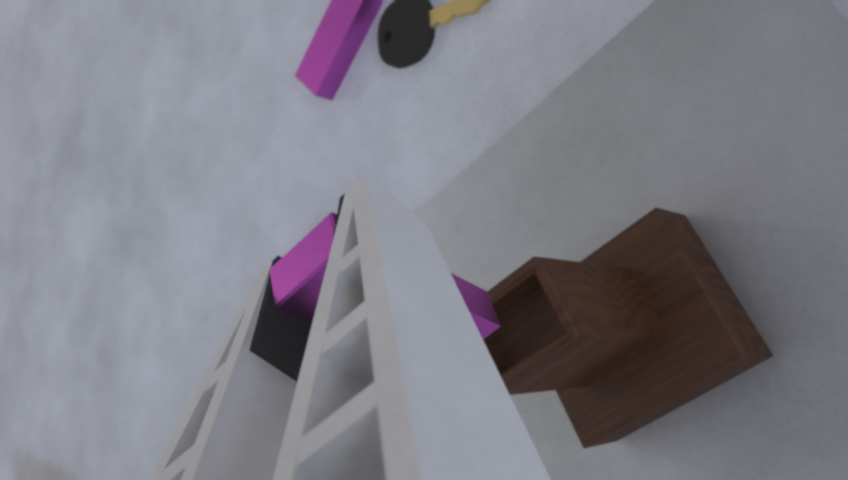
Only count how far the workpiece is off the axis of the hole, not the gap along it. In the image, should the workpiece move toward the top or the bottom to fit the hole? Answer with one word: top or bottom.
top
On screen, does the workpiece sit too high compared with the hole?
No
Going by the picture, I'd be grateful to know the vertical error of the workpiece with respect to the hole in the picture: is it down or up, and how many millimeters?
Down, 0.8 mm
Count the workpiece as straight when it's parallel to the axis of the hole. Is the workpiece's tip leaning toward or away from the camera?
It's leaning toward the camera.
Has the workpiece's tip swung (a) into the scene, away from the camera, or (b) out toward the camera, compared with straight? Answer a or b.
b
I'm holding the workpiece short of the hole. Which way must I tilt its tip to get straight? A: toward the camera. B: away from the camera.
B
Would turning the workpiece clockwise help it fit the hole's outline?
Yes.
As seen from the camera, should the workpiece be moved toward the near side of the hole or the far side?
near
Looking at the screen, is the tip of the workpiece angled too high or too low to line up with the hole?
Too low
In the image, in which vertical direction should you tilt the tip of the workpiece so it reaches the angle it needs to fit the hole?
Up
